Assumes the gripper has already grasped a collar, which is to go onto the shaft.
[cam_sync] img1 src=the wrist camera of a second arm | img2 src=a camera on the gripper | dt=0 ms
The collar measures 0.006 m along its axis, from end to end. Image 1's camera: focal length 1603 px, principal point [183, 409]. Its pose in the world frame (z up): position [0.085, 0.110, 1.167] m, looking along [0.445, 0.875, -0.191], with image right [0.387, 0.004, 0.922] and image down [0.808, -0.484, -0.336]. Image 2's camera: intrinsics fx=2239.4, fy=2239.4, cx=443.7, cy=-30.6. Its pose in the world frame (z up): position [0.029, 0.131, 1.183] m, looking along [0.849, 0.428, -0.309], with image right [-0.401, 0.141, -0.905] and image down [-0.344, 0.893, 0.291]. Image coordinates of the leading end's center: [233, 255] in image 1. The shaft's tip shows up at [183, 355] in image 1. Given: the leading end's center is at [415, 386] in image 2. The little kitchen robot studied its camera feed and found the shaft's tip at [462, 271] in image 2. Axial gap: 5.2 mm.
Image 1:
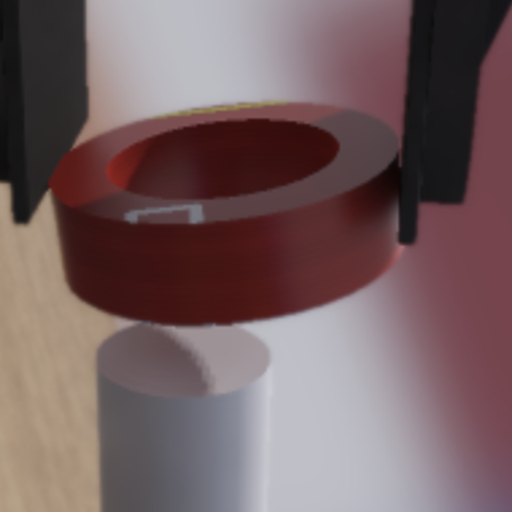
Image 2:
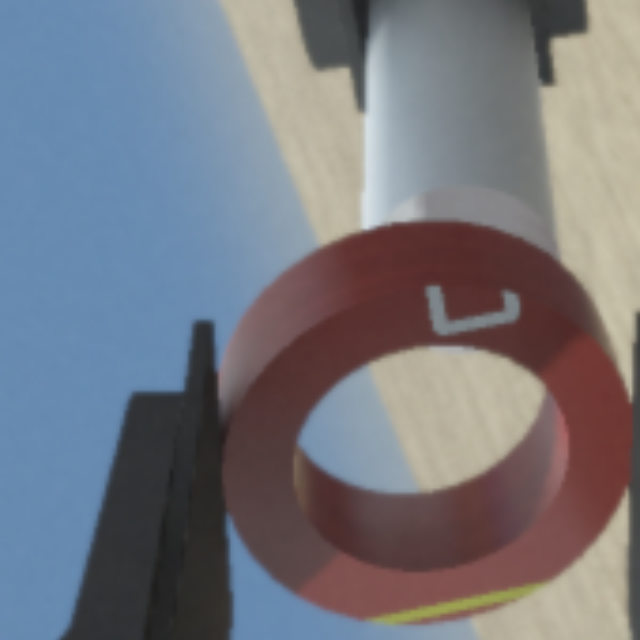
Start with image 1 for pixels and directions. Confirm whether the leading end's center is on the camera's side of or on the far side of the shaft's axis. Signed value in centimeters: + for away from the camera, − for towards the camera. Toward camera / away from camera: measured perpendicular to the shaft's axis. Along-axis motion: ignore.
0.34
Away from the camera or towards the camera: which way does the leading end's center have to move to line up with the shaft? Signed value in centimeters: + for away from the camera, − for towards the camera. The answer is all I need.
-0.34
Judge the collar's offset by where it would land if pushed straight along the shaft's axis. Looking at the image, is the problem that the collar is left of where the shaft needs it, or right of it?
It's right of it.
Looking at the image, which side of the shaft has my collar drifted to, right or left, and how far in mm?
Right, 3.0 mm
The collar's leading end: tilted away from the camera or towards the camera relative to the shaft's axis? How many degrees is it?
Towards, 1°
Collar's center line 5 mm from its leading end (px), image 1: [224, 178]
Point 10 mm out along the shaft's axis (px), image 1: [183, 202]
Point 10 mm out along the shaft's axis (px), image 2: [467, 381]
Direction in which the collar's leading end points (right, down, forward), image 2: [-0.14, -0.43, 0.89]
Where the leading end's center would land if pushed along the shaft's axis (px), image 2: [415, 329]
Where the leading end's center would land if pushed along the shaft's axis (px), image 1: [232, 331]
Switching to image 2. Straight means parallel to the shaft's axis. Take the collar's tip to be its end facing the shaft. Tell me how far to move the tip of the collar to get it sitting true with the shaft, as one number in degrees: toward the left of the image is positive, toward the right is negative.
-7°
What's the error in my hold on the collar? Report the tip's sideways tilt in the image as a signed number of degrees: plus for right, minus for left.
-7°
